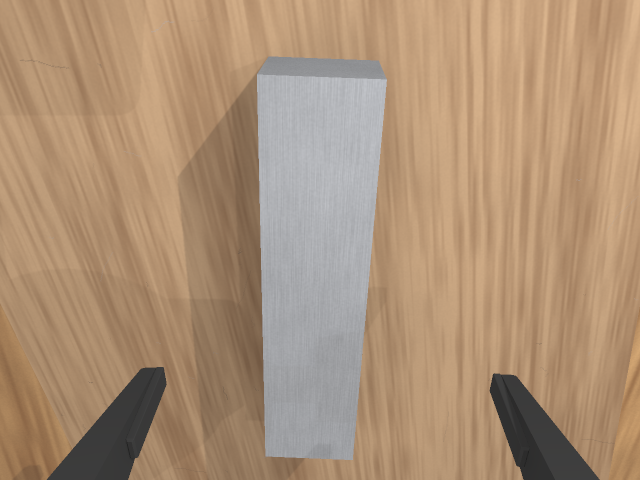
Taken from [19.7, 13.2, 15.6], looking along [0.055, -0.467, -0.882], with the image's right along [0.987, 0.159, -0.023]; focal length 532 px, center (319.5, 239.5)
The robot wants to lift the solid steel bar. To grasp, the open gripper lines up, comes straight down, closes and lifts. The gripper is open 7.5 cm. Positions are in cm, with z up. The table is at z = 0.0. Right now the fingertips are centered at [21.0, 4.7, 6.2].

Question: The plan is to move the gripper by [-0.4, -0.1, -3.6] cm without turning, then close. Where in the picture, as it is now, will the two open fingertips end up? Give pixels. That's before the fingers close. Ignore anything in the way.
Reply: [185, 291] and [443, 295]

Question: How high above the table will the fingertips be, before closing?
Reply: 2.7 cm

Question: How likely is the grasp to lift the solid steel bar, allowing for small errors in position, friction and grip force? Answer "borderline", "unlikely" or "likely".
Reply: borderline

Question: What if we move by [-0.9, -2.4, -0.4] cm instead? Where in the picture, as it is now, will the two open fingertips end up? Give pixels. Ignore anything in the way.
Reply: [134, 430] and [425, 436]
